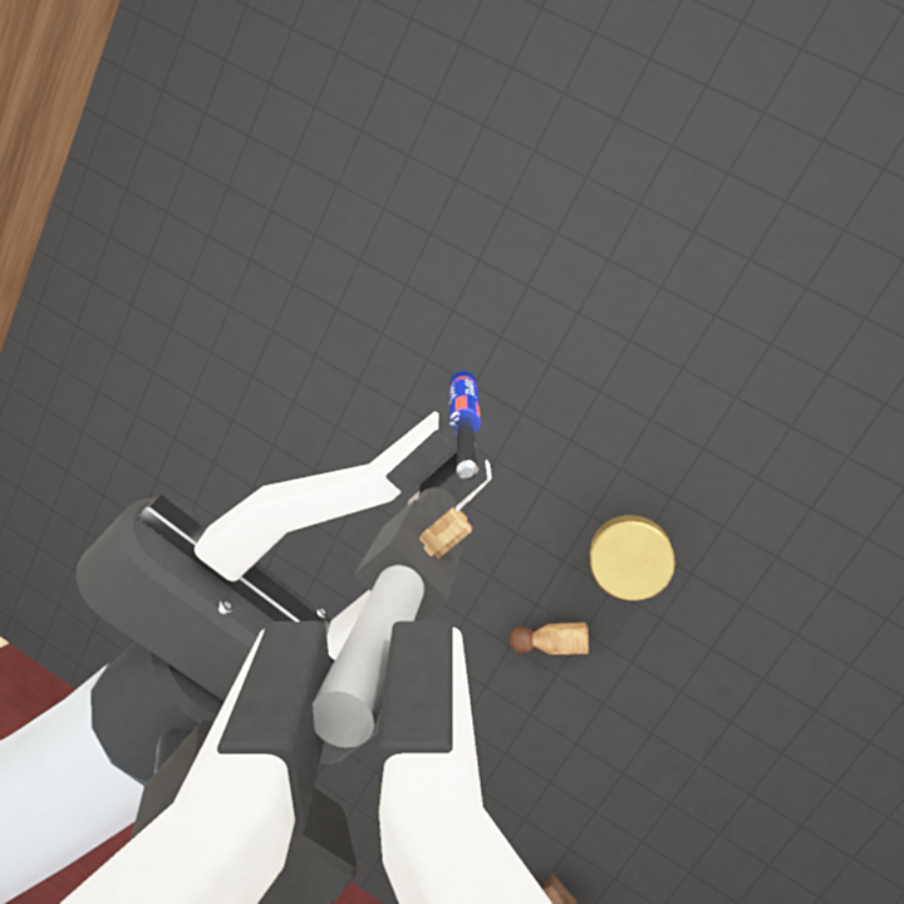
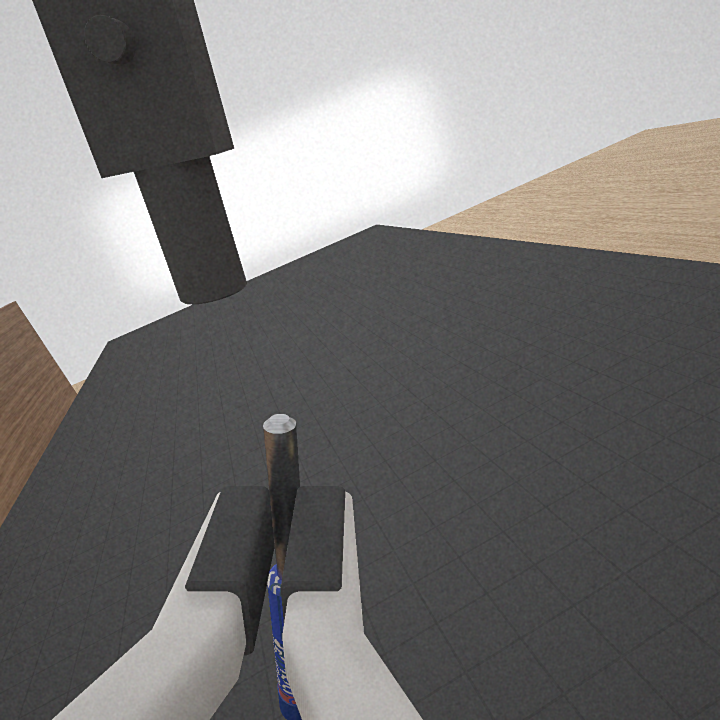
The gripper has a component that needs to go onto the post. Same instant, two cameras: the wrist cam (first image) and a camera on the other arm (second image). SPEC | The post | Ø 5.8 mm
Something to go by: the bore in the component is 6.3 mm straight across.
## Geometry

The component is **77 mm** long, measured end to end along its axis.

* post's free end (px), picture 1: (467, 472)
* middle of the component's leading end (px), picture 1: (436, 506)
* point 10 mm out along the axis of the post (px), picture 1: (468, 488)
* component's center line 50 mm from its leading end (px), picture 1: (388, 613)
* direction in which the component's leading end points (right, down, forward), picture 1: [0.14, -0.29, 0.95]
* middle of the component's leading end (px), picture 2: (214, 292)
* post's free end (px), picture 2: (279, 418)
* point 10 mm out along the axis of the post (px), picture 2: (275, 367)
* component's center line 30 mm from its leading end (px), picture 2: (139, 62)
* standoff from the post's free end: 2.44 cm
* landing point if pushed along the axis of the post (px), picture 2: (232, 431)
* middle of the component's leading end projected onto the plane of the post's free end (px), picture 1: (438, 464)
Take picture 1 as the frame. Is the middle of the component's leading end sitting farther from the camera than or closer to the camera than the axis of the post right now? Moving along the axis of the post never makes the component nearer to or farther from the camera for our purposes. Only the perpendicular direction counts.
closer
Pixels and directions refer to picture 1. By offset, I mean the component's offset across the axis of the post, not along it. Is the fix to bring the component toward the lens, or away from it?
Away from the lens, 2.5 mm.
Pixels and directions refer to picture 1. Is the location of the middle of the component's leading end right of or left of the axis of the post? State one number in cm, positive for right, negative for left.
-0.81
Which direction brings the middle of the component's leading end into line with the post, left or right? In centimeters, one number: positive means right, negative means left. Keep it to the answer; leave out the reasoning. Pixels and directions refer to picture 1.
0.81
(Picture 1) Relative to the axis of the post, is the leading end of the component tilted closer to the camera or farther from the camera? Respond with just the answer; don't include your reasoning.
farther
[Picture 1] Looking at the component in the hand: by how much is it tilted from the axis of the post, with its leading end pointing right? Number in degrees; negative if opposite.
8
